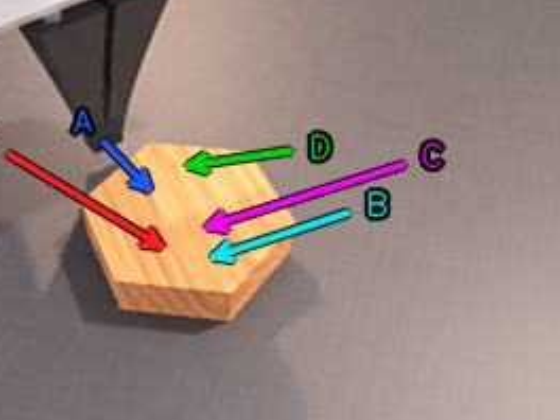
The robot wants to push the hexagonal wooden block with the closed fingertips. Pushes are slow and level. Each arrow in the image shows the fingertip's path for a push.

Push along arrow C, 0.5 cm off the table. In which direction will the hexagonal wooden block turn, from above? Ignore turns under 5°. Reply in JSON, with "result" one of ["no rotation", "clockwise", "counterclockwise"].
{"result": "no rotation"}
